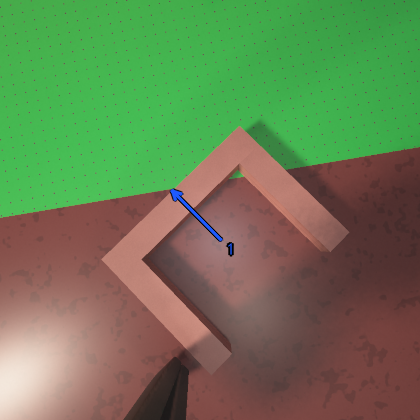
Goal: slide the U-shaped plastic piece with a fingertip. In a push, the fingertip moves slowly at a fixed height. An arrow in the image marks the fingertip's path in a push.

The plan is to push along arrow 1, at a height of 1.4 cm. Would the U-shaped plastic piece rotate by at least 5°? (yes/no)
no
